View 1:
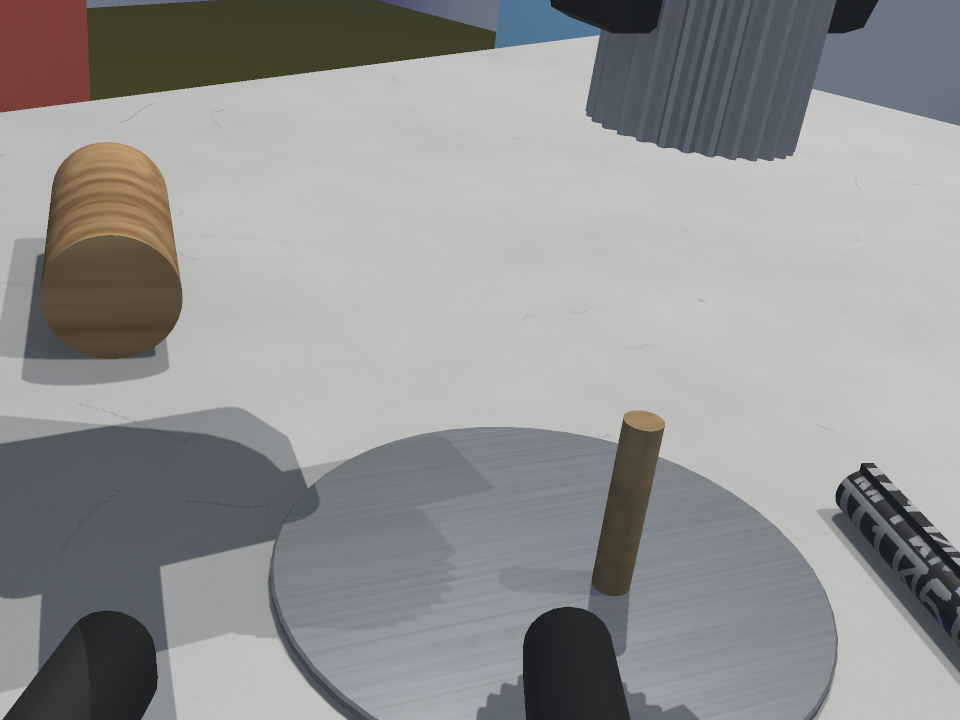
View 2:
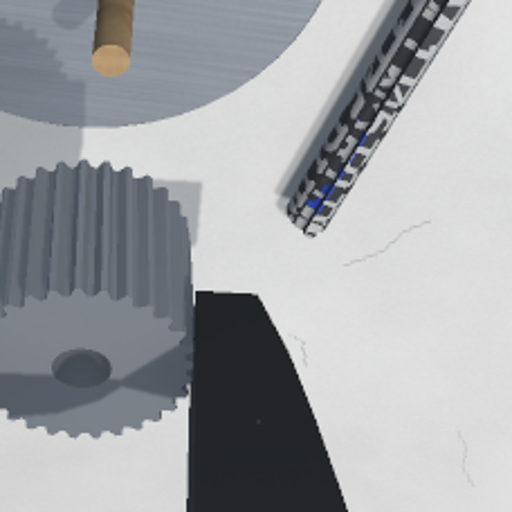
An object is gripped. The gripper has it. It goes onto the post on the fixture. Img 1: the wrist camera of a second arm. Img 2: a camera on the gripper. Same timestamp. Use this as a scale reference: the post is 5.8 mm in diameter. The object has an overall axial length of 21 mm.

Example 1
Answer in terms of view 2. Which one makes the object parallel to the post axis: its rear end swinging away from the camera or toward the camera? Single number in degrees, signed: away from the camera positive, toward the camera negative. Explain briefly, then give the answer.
If it were straight, the object would be seen about 44° from end-on
It's seen about 44° from end-on
Its rear end leans 44 - 44 = 0°
Final answer: 0

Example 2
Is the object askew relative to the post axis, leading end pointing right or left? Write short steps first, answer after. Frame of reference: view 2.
Leading end at (86, 238)
20 mm back along its center line: (81, 360)
If it were straight, that would be at (74, 360)
The difference has a component of 7.3 px right
At about 8.76 px/mm, that's 7.3 / 8.76 = 0.8 mm
Its rear end leans asin(0.8 / 20) = 2° that way, so its leading end points left
Final answer: Left

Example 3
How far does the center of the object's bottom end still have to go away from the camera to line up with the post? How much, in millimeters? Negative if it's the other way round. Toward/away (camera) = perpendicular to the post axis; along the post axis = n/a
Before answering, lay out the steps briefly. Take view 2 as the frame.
View 2: leading end at (86, 238), post at (110, 60)
View 1: leading end at (689, 129), post at (644, 420)
Let g be the gap along the axis, d the offset away from view 2's camera, and s the offset to the right in view 2
s ≈ -1.0 mm
In view 2 it looks 22.3 mm out along the axis: 0.58 g + 0.81 d = 22.3
In view 1 it looks 36.2 mm out along the axis: 0.88 g - 0.36 d + 0.3 s = 36.2
Solving: g = 40.8 mm, d = -1.7 mm
Final answer: 1.7

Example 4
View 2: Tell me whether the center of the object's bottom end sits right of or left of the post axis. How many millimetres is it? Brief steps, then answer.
Leading end at (86, 238), post at (110, 60)
Gap along the axis ≈ 40.6 mm
Pushed straight on, it lands at (105, 51)
Its miss has a component of 6.7 px left
Scale that way ≈ 6.64 px/mm
Offset = 6.7 / 6.64 = 1.0 mm
Final answer: Left, 1.0 mm
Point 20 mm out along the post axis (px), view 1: (671, 287)
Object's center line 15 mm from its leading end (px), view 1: (718, 4)
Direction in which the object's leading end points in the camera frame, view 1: [-0.15, 0.89, 0.42]
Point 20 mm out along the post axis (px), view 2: (103, 145)
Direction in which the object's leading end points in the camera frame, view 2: [0.05, -0.69, 0.72]
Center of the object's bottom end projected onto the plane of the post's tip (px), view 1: (631, 415)
